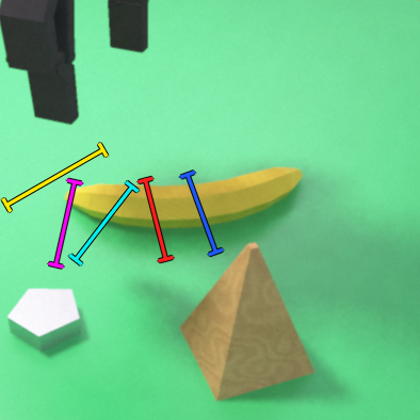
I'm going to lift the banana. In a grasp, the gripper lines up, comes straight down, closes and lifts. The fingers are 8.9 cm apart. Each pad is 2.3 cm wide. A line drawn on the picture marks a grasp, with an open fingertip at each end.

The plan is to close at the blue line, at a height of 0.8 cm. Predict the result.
It's held firmly, and lifts cleanly.
